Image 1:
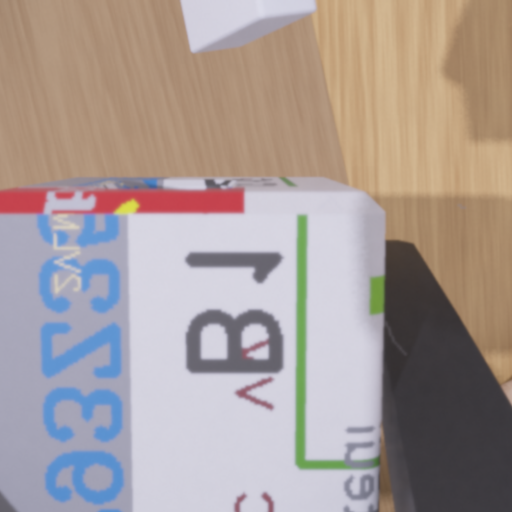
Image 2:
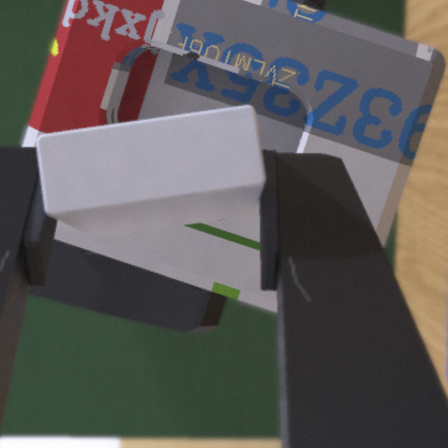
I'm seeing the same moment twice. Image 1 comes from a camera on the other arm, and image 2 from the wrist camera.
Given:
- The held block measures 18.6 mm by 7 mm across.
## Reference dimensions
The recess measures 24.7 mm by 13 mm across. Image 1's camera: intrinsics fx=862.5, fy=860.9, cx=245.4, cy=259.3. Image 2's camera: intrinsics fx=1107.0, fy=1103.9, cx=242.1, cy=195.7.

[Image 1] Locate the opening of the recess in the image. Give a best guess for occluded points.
(172, 183)
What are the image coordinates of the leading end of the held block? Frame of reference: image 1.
(250, 33)
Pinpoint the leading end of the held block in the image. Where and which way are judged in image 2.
(169, 195)
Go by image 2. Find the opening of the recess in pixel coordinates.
(205, 117)
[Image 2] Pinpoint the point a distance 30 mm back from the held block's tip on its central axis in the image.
(151, 161)
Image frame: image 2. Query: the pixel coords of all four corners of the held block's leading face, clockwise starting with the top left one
(82, 177), (247, 153), (256, 214), (90, 238)
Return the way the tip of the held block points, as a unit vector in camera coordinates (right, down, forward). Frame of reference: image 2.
[-0.02, 0.10, 1.00]
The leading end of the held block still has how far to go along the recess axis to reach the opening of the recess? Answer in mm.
16.7 mm
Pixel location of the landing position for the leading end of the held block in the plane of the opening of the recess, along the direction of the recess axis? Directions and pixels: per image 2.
(184, 184)
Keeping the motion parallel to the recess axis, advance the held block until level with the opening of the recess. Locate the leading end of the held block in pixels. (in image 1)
(250, 183)
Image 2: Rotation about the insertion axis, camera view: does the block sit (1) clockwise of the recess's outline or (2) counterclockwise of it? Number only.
2
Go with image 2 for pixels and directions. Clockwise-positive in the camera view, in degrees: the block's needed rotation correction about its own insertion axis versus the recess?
27°
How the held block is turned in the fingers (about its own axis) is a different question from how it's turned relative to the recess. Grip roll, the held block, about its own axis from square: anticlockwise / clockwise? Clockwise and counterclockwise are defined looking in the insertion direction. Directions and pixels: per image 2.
Anticlockwise
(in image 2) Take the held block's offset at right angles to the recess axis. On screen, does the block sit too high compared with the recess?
No
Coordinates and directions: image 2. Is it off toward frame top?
No
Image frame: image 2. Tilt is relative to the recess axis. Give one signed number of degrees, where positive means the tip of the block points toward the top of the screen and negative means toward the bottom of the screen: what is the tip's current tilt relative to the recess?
-11
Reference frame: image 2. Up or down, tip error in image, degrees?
Down 11°
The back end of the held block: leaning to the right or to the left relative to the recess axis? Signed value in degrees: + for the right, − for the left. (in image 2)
4
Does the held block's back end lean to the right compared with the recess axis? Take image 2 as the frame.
Yes
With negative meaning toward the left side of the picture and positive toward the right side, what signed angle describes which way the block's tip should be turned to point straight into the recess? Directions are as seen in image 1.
-11°
